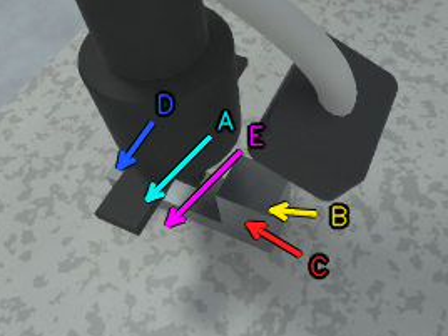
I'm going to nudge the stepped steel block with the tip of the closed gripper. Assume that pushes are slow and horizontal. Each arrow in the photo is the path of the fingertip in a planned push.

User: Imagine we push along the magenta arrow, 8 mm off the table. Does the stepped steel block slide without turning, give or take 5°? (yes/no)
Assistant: no
